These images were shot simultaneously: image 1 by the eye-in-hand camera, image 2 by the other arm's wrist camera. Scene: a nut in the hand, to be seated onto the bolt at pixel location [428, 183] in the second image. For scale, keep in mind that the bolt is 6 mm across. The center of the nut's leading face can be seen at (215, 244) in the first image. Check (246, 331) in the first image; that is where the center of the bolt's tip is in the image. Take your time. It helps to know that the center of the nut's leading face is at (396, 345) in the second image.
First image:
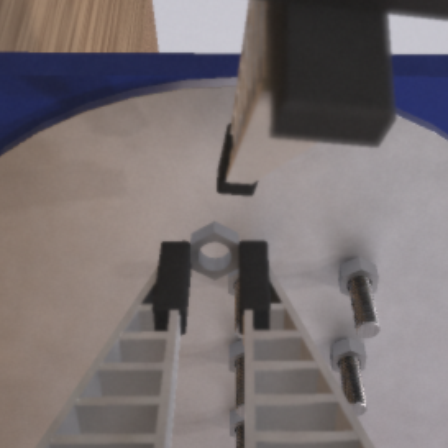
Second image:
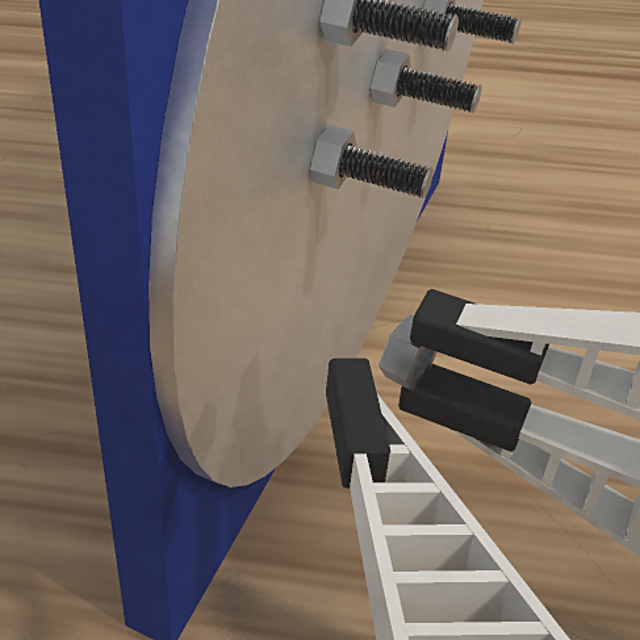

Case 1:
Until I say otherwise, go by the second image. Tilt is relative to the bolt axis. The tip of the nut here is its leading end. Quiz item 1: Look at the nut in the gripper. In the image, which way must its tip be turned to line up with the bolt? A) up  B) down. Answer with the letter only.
B
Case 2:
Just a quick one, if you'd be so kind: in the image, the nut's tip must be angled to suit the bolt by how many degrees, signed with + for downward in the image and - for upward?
+7°
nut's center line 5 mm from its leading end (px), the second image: (423, 359)
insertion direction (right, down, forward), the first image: [-0.03, -0.58, 0.82]
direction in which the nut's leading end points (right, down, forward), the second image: [-0.78, -0.40, 0.49]
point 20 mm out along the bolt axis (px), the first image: (247, 401)
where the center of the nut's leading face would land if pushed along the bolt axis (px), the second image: (355, 331)
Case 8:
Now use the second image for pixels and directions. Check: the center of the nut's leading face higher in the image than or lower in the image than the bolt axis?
lower
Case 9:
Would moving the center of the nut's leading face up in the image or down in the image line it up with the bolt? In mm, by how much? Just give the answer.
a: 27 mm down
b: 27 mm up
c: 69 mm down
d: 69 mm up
b
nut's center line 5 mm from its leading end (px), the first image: (214, 256)
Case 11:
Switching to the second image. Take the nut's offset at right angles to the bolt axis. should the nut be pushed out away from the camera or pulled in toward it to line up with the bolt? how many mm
pushed out away from the camera, 21 mm
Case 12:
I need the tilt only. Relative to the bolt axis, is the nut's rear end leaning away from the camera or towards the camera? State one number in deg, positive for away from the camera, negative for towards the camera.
-9
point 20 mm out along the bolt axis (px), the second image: (540, 214)
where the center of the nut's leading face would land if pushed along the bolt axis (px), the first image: (216, 223)
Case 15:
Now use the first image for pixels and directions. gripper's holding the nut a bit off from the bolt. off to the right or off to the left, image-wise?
to the left
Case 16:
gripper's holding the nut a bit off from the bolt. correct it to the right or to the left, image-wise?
to the right
